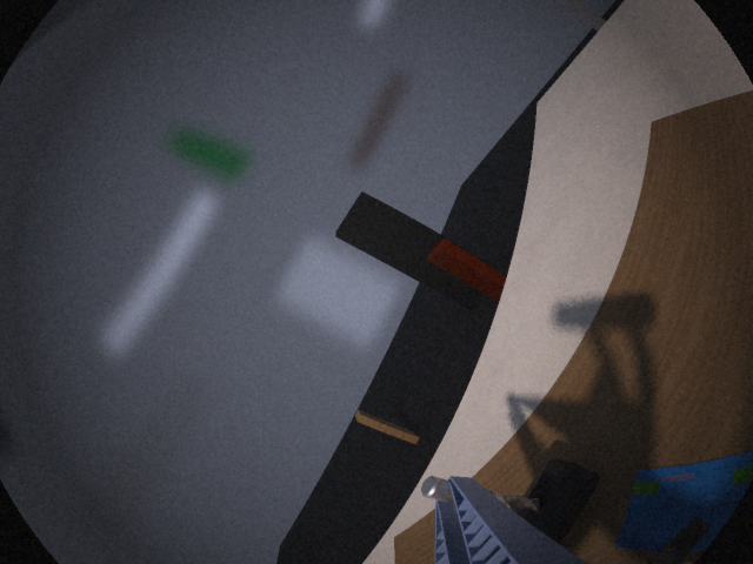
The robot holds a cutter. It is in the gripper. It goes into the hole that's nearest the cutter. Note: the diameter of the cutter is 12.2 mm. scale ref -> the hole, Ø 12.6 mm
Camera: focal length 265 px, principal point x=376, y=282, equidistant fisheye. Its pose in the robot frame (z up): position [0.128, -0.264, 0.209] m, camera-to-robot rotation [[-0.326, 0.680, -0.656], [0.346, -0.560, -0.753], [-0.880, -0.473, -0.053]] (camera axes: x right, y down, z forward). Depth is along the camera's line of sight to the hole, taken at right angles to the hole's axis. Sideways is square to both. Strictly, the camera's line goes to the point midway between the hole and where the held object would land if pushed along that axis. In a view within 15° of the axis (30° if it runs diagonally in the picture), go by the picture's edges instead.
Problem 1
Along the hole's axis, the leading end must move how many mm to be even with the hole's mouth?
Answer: 8 mm
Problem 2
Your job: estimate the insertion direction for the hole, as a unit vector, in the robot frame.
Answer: [0.00, 0.00, -1.00]
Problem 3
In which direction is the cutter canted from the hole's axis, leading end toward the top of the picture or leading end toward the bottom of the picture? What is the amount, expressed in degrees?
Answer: down, 1 deg
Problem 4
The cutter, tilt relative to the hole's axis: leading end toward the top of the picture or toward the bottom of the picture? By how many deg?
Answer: down, 1 deg
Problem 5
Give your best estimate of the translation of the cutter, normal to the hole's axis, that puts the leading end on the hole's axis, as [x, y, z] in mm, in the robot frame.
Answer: [-3.1, -3.9, 0.0]
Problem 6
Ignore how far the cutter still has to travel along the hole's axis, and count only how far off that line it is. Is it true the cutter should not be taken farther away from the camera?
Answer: No
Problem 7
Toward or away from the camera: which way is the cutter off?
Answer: Toward the camera
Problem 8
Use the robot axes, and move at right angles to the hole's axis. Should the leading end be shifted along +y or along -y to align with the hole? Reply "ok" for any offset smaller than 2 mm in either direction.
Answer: -y
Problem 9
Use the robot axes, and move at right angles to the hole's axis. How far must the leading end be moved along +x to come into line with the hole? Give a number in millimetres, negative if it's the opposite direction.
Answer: -3
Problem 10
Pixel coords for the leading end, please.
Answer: x=537, y=505
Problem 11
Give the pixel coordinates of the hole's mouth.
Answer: x=539, y=501
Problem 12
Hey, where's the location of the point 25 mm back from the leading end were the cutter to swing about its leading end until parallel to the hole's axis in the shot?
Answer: x=514, y=504
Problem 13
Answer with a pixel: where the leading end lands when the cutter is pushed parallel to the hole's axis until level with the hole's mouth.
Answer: x=543, y=505
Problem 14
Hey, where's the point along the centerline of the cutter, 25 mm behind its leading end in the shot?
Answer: x=516, y=503
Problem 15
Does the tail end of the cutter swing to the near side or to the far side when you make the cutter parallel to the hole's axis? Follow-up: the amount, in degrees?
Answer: far side, 3 deg
